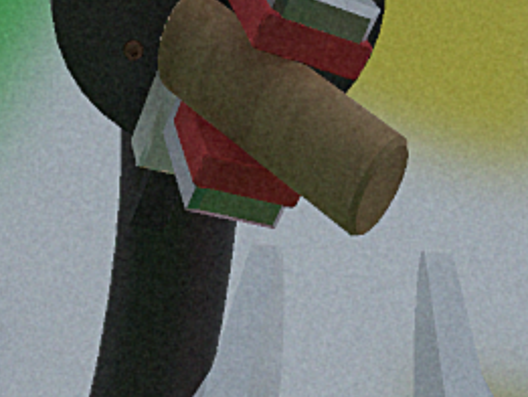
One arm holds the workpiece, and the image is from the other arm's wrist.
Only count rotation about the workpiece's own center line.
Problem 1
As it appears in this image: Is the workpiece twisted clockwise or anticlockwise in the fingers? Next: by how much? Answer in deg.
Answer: Anticlockwise, 16°
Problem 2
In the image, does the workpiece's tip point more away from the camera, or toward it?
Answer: Toward
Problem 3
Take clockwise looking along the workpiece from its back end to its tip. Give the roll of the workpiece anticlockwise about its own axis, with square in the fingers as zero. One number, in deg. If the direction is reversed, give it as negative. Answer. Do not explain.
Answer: -16
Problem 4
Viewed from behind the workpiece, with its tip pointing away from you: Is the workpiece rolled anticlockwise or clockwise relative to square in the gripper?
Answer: Clockwise
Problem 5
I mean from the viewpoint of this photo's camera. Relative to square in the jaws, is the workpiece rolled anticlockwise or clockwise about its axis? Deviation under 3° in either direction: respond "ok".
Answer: Anticlockwise
